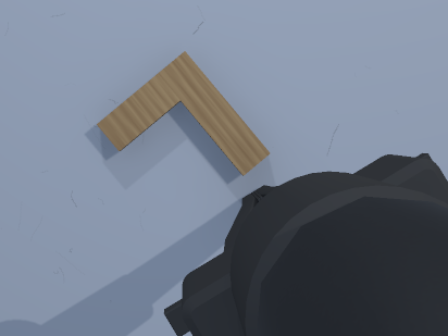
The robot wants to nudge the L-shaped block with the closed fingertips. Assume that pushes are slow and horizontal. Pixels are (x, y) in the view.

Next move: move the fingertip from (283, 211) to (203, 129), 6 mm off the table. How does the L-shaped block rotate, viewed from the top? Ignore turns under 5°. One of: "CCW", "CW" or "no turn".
no turn
